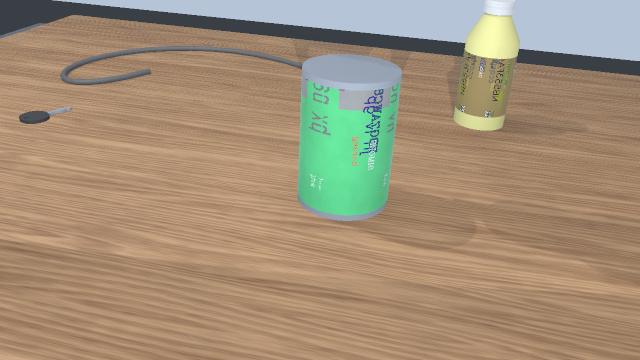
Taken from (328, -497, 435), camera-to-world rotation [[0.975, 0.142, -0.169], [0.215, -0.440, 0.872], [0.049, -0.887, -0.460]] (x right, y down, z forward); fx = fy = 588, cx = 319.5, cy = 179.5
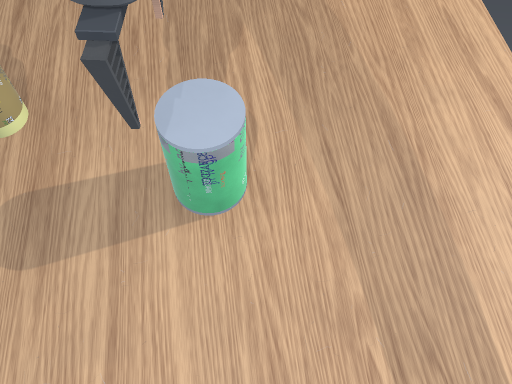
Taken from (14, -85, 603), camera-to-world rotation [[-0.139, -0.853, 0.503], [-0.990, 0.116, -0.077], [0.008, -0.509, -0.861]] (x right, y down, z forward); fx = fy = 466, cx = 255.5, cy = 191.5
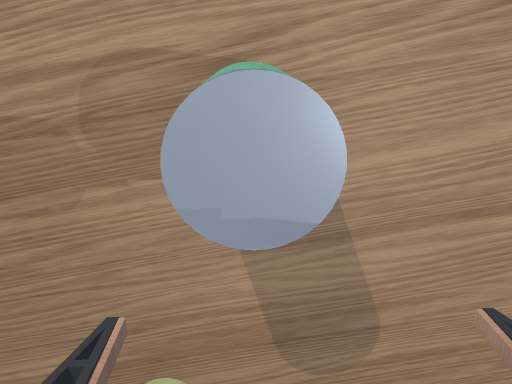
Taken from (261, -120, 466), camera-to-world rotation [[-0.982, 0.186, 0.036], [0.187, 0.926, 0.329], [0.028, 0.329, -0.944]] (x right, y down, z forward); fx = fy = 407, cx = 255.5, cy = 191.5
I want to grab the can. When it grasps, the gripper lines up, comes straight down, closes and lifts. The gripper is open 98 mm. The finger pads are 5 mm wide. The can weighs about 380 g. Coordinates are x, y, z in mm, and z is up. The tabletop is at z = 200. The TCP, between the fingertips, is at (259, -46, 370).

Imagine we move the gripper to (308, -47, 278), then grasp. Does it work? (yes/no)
no

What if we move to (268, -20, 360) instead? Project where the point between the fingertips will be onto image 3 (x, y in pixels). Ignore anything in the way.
(283, 373)

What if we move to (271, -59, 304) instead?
(249, 204)

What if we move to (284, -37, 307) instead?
(229, 259)

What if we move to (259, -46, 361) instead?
(298, 302)

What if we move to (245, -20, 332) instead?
(335, 308)

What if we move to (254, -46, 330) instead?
(301, 250)

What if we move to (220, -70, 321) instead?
(379, 168)

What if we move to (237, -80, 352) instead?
(351, 173)
